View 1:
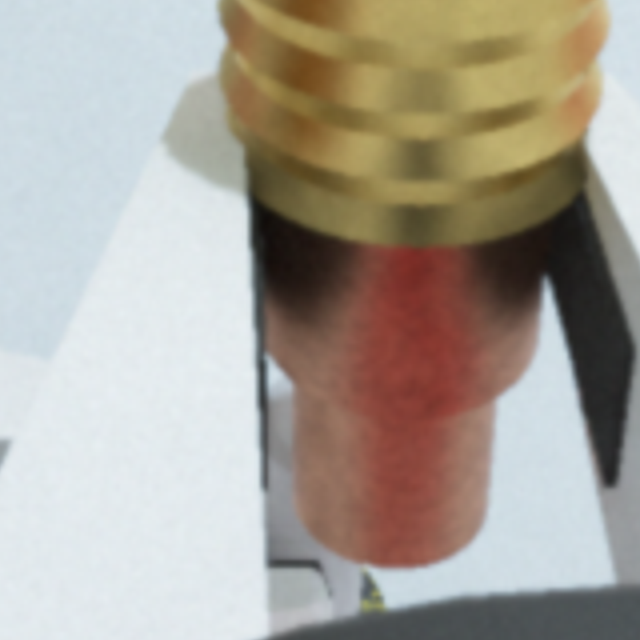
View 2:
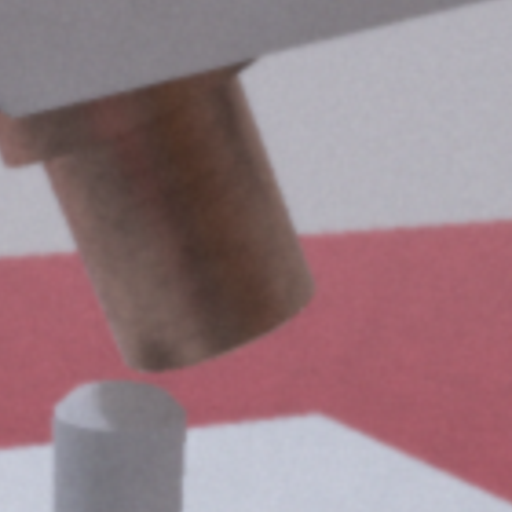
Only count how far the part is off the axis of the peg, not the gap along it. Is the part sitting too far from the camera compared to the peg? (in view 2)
Yes
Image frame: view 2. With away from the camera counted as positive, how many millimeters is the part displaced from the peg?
6.4 mm
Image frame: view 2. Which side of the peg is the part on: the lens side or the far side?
the far side
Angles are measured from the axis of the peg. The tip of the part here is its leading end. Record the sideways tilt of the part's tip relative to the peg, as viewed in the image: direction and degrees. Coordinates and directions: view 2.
Right, 24°
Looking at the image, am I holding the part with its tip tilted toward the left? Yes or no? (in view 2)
No
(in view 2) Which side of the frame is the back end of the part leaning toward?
Left
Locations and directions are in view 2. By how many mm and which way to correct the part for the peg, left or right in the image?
7.0 mm left
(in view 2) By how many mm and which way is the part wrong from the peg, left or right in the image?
7.0 mm right
